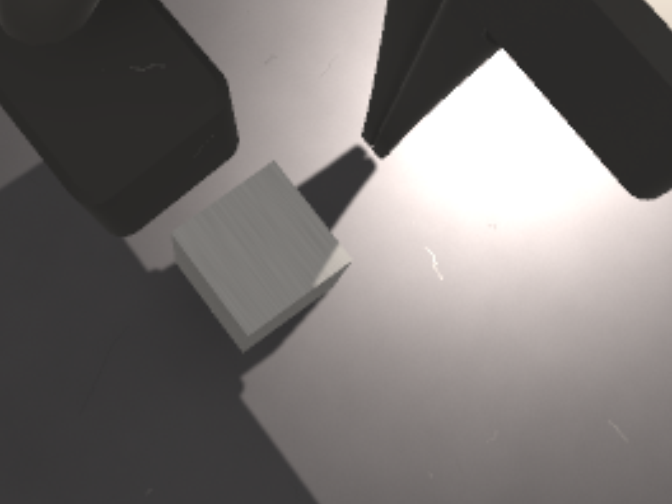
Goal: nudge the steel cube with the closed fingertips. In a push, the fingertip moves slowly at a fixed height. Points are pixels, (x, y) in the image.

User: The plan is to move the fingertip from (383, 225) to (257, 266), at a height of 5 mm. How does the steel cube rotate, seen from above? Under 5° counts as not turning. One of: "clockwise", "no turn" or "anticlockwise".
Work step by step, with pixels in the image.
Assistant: In the image, it goes mostly left.
The center of mass is at (257, 261). Projected to the push's height, it's at (255, 270).
The push's line passes through the center of mass.
Pushing left, through the center of mass, slides it with almost no turn.
Answer: no turn
